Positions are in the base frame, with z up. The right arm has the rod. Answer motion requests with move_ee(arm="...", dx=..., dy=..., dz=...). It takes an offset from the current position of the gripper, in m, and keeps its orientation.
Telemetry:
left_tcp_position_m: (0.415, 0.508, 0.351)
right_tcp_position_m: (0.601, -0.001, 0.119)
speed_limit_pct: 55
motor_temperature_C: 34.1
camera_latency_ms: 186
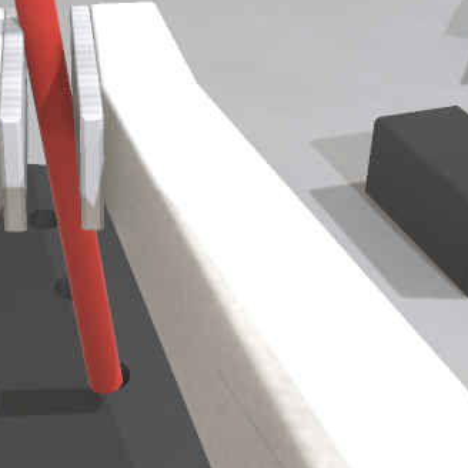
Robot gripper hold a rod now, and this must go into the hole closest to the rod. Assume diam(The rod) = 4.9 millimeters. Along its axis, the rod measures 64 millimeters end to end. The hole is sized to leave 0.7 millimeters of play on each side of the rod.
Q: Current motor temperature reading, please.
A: 34.1 C

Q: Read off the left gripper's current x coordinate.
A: 0.415

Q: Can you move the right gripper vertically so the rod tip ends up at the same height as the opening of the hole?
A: move_ee(arm="right", dx=0.000, dy=0.000, dz=-0.003)
